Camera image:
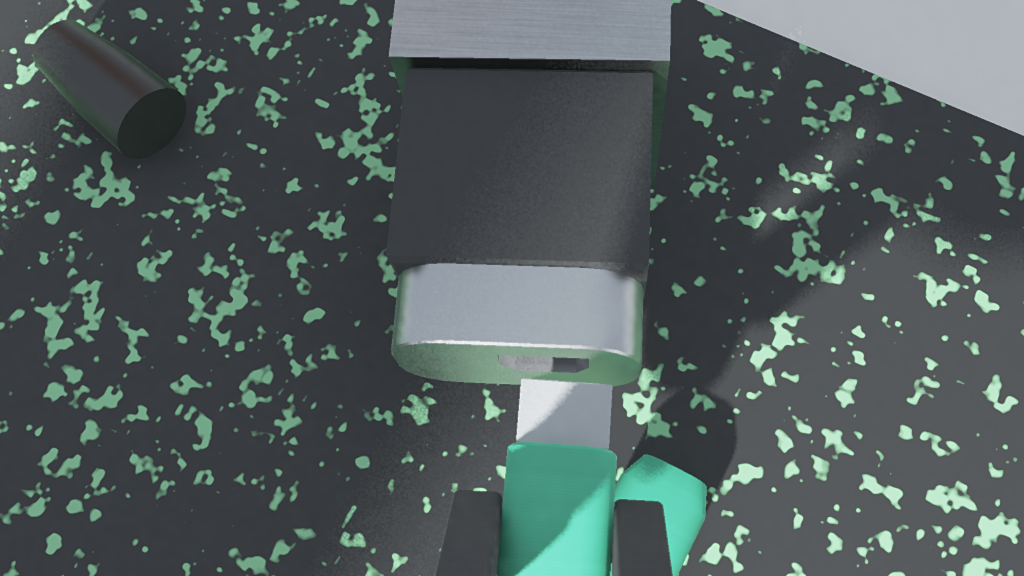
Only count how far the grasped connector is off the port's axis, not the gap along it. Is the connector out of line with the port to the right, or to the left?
right
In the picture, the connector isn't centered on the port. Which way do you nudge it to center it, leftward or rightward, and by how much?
Leftward, 4.3 mm
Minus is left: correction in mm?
-4.3 mm
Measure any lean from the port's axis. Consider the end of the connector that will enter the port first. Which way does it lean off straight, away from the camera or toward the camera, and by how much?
Toward the camera, 2°
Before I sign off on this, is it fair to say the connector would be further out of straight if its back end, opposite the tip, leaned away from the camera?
Yes
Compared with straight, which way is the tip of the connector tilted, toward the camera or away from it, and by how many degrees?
Toward the camera, 2°
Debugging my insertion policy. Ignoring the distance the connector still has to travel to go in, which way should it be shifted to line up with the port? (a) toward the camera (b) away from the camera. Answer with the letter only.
b
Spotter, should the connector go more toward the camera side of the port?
No
